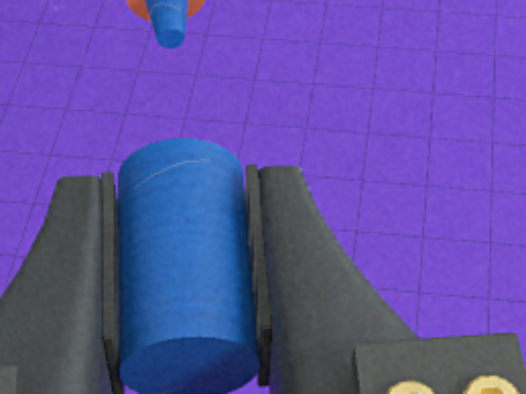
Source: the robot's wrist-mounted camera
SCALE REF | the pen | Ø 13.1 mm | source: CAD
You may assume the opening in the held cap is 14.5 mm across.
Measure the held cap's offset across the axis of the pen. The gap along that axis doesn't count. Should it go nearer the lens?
Yes
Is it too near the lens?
No
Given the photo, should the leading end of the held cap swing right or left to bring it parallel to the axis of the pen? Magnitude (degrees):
2° left
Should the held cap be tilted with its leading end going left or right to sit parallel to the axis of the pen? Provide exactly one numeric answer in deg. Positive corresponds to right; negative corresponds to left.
-2
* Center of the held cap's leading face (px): [180, 175]
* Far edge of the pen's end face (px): [171, 48]
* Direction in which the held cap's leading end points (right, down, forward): [-0.10, -0.81, 0.57]
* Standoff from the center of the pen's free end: 23.0 mm
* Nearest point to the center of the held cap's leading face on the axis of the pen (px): [183, 166]
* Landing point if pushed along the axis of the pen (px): [168, 47]
